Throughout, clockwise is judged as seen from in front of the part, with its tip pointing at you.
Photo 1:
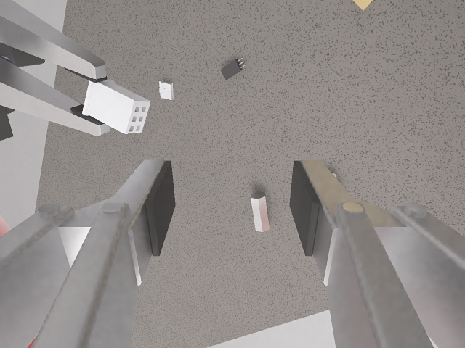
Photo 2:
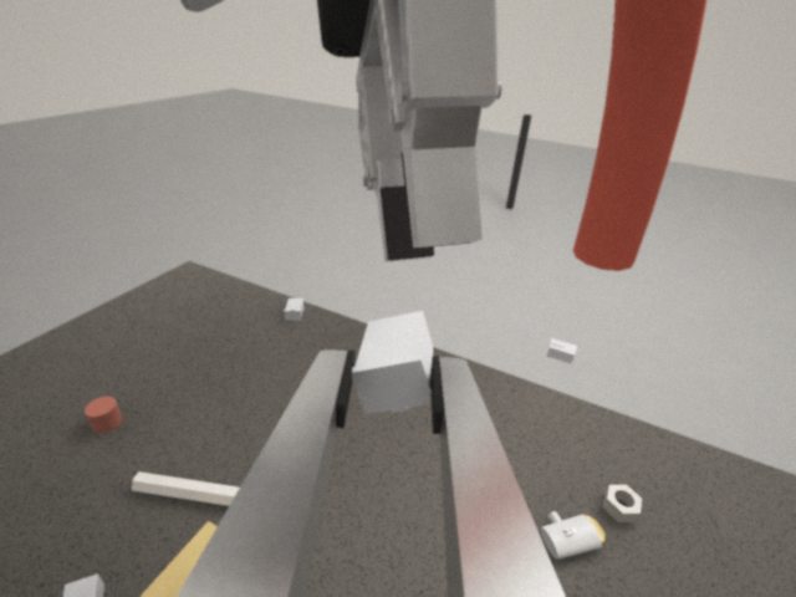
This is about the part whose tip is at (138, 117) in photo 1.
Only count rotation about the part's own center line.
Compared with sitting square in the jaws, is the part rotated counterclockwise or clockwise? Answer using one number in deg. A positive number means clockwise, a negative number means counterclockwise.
19.2
